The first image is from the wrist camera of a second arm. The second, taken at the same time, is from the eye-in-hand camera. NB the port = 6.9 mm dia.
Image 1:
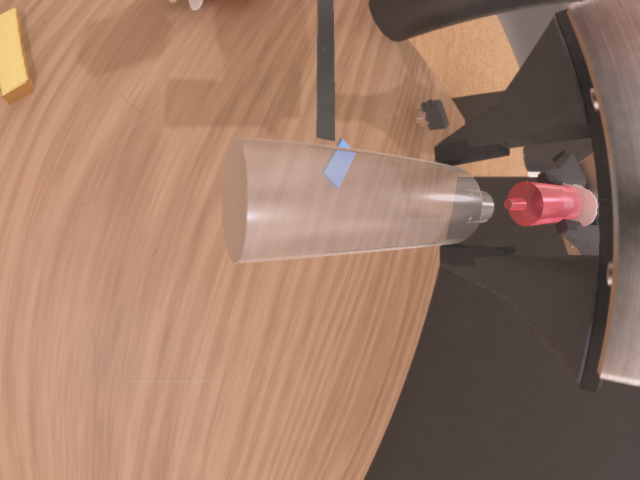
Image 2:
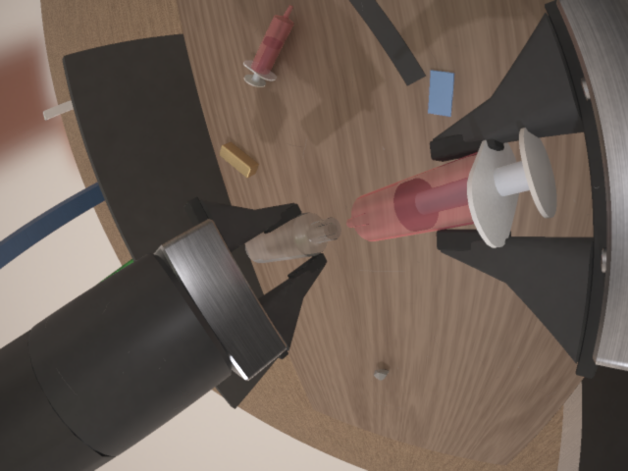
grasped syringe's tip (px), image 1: (507, 204)
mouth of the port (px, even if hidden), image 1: (480, 206)
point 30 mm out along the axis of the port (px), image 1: (510, 208)
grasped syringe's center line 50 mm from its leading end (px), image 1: (549, 203)
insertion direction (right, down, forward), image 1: [-0.88, 0.05, -0.48]
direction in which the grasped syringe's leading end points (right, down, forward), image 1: [-0.92, 0.09, -0.37]
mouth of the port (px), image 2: (332, 228)
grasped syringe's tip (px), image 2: (350, 223)
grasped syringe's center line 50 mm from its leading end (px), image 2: (423, 203)
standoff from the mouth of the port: 19.7 mm
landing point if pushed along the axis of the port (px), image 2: (326, 229)
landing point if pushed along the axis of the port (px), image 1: (488, 202)
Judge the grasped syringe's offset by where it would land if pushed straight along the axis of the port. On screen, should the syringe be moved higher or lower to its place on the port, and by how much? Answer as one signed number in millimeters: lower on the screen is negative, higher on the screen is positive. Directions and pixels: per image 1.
-2.1 mm
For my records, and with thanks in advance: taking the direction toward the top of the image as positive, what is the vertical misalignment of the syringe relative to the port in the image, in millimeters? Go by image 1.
+2.1 mm
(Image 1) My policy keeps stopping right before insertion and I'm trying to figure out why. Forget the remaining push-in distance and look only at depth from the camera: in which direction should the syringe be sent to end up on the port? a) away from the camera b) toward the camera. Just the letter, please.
a
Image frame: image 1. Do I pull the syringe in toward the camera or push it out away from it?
Push it out away from the camera, 3.6 mm.
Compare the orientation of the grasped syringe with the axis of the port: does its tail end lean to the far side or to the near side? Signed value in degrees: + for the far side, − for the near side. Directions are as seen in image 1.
-6
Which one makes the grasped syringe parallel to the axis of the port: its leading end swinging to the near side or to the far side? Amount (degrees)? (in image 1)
near side, 6 deg
